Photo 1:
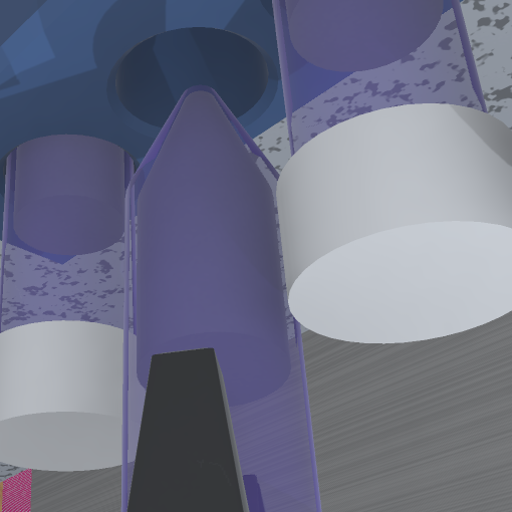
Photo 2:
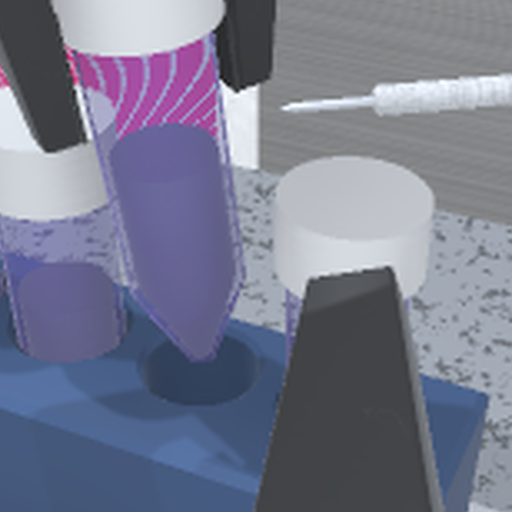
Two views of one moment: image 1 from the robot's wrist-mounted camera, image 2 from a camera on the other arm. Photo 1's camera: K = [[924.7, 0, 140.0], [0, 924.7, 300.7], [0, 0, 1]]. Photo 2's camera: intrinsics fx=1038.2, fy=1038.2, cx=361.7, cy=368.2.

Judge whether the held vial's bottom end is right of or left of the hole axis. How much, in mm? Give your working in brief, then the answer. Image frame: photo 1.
Leading end at (199, 98), hole at (192, 89)
Gap along the axis ≈ 1.5 mm
Pushed straight in, it lands at (199, 90)
Its miss has a component of 6.9 px right
Scale that way ≈ 6.63 px/mm
Offset = 6.9 / 6.63 = 1.0 mm
So: 1.0 mm right
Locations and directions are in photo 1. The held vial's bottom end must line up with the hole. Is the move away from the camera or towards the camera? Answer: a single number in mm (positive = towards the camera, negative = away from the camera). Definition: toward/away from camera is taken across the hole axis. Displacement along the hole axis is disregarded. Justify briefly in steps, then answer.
Photo 1: leading end at (199, 98), hole at (192, 89)
Photo 2: leading end at (201, 353), hole at (201, 362)
Let g be the gap along the axis, d the offset away from photo 1's camera, and s the offset to the right in photo 1
s ≈ 1.0 mm
In photo 1 it looks 1.4 mm out along the axis: 0.76 g + 0.65 d = 1.4
In photo 2 it looks 0.1 mm across the axis (right is positive): 0.96 d - 0.29 s = 0.1
Solving: g = 1.5 mm, d = 0.4 mm
So: 0.4
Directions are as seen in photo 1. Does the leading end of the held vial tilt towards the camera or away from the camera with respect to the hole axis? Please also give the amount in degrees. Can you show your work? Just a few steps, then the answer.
Leading end at (199, 98)
30 mm back along its center line: (207, 258)
If it were straight, that would be at (211, 271)
The difference has a component of 12.0 px towards the camera
At about 3.72 px/mm, that's 12.0 / 3.72 = 3.2 mm
Its back end leans asin(3.2 / 30) = 6° that way, so its leading end points away from the camera
So: 6 degrees away
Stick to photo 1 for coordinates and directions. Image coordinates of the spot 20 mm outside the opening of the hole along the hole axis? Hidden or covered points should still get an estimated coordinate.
(199, 199)
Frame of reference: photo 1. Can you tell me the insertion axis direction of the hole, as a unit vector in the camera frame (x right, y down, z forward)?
[-0.02, -0.88, 0.47]
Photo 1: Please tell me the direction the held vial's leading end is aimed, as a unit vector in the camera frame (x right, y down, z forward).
[0.00, -0.83, 0.56]
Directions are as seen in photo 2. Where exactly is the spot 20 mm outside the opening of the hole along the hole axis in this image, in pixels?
(197, 282)
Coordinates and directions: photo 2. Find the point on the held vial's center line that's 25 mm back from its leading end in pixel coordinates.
(183, 255)
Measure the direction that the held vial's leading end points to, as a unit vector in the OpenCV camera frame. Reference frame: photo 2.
[0.03, 0.72, 0.69]
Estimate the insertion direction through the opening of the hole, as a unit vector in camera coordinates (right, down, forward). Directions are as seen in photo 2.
[-0.06, 0.76, 0.65]
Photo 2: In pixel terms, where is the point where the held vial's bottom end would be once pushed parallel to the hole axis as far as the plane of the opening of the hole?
(202, 359)
